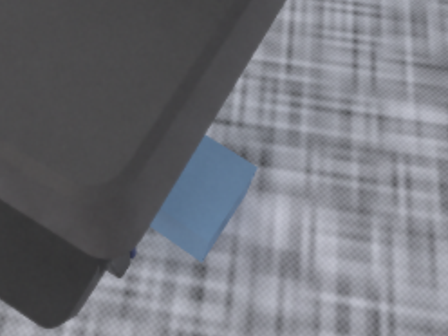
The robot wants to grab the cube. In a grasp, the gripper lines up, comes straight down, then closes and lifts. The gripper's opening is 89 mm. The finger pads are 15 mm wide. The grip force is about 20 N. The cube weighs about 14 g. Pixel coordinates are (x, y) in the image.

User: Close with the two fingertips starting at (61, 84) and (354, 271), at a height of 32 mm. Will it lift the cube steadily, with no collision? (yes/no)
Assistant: no
